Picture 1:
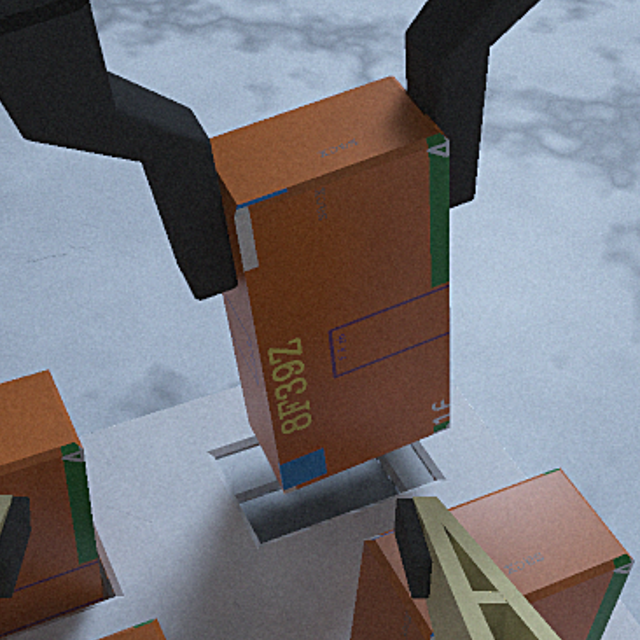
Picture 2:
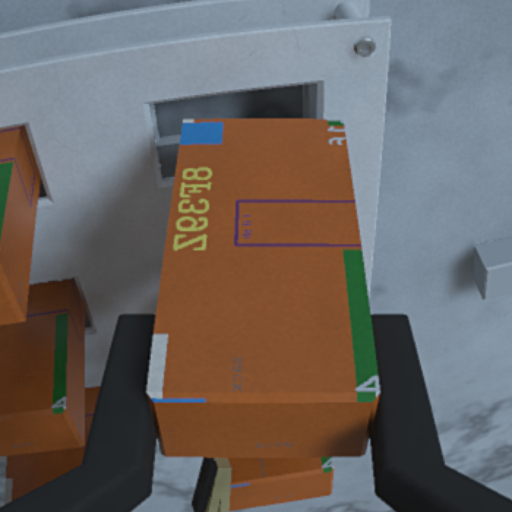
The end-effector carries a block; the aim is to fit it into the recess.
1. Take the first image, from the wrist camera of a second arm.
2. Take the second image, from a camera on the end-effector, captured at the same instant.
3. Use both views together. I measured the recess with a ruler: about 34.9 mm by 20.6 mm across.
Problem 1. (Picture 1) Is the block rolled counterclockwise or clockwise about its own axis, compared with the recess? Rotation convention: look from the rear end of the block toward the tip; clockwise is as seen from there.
Clockwise
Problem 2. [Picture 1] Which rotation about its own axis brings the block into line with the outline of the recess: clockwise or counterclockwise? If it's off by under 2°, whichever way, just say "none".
Counterclockwise
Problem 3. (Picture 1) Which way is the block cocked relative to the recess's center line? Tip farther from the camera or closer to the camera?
Farther
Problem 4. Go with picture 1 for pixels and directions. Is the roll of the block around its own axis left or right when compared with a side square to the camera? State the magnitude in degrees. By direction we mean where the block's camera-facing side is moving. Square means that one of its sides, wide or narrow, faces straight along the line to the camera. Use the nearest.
Right, 19.9°
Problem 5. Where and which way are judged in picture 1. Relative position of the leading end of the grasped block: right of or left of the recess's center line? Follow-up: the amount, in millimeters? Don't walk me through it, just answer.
Right, 3.4 mm
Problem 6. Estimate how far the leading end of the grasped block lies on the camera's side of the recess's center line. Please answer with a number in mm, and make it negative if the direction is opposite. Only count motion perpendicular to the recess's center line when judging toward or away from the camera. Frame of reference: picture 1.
-2.9
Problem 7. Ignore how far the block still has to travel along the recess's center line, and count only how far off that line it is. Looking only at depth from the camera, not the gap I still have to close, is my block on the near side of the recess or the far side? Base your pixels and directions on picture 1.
It's on the far side.
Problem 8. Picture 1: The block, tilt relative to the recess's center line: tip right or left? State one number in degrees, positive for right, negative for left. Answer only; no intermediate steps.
7.6
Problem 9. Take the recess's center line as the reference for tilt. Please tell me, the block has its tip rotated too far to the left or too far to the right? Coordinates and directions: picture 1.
Too far to the right.
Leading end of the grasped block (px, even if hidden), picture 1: (348, 428)
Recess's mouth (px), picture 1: (325, 465)
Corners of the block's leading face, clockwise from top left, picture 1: (256, 428), (403, 370), (442, 429), (288, 491)
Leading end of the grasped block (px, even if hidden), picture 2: (263, 150)
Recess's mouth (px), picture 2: (237, 135)
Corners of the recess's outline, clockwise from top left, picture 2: (148, 106), (318, 85), (318, 162), (162, 183)
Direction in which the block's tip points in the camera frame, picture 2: [0.00, -0.75, 0.66]
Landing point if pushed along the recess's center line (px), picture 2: (258, 129)
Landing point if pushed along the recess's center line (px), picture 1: (345, 455)
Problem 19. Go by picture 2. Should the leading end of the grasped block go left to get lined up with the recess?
Yes
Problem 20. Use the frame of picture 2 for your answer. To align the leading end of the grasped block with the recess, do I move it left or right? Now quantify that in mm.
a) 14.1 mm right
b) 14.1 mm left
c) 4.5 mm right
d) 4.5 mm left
d
